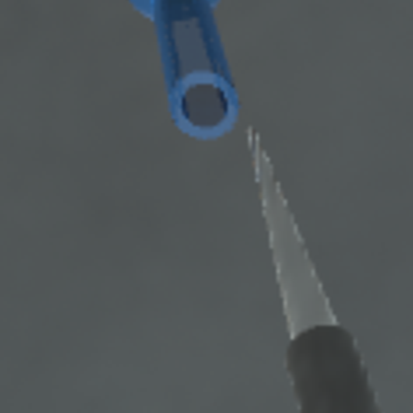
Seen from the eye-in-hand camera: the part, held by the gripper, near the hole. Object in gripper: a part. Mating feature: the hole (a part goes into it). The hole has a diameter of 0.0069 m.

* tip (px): (251, 131)
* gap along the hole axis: 9.2 mm
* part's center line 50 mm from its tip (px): (313, 327)
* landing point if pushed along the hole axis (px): (243, 104)
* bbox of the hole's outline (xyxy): [181, 83, 227, 128]
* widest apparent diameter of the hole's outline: 47 px
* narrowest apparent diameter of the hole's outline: 44 px
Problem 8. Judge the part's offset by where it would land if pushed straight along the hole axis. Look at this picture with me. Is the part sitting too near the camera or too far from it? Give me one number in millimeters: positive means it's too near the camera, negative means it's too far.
-1.1 mm
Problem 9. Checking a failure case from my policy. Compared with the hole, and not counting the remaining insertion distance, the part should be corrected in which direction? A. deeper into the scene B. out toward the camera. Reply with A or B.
B
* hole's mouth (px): (204, 106)
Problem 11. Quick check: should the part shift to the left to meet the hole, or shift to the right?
It should shift to the left.
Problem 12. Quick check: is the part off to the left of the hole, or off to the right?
It's off to the right.
